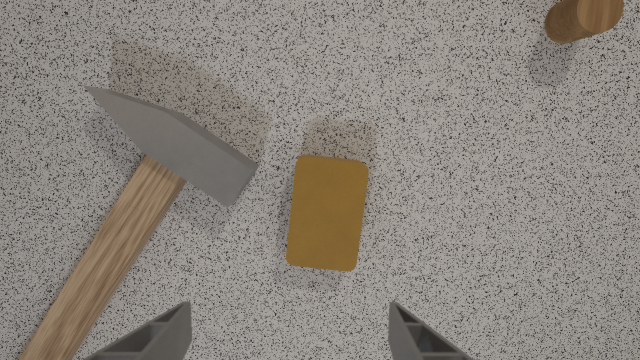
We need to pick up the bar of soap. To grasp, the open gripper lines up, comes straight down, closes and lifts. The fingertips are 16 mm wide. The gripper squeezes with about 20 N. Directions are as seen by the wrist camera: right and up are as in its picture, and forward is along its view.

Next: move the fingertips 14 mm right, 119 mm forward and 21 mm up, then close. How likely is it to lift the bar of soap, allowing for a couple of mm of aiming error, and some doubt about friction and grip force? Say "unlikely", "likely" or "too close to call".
unlikely

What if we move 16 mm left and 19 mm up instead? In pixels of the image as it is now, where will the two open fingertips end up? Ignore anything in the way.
(149, 271) and (347, 272)

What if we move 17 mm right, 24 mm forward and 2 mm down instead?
(247, 306) and (416, 307)
